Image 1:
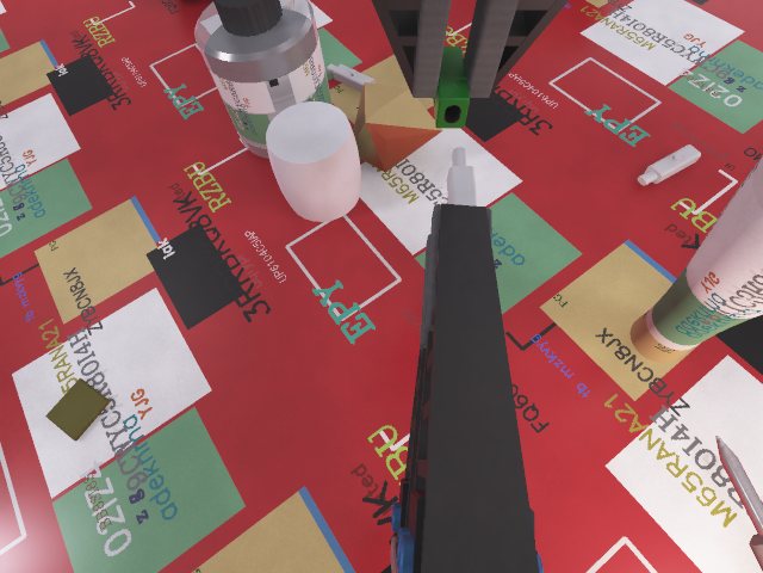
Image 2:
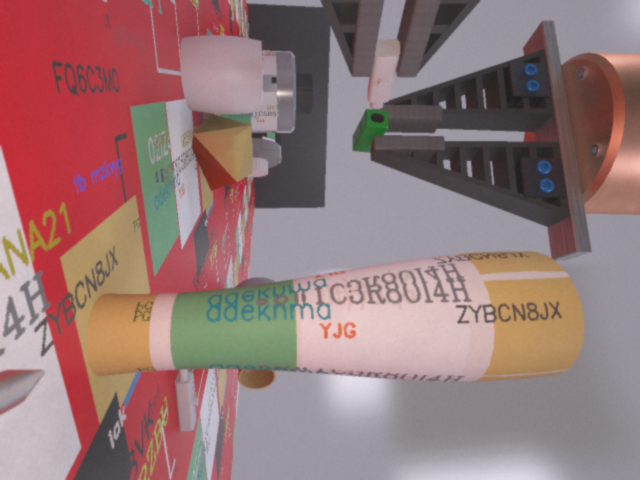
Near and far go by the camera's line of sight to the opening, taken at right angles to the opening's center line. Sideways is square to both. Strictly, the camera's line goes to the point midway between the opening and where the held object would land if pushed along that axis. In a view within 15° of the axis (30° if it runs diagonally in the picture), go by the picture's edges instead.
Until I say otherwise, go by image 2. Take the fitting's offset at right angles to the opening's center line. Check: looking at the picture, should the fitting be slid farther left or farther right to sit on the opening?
Farther right

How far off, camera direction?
2.8 mm too close to the camera.

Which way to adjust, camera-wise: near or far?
Far.

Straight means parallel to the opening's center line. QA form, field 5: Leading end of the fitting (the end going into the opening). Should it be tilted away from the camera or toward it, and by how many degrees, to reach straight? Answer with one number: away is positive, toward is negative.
-5°

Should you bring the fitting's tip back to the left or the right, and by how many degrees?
The left, 10°

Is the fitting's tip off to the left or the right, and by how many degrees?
The right, 10°

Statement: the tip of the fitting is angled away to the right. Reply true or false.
true
